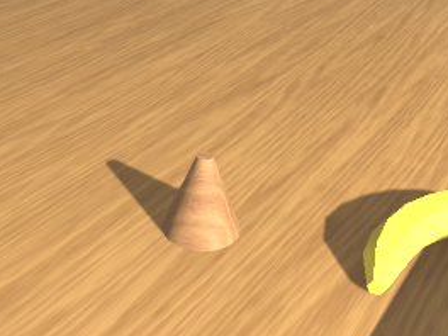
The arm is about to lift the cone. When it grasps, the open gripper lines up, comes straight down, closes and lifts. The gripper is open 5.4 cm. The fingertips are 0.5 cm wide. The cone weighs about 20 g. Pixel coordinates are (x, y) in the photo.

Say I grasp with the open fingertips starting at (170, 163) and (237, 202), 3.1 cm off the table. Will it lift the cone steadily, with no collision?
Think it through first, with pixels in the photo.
Way in: clear.
The fingers overlap it by 1.7 cm from their tips.
Width at the pads: 2.1 cm
Once gripped, the pads press on it about 20° from head-on.
Weight: about 20 g
Center of mass: (201, 206), 0.0 cm horizontally from the middle of where it's gripped
The pads can hold that.
Answer: Yes.
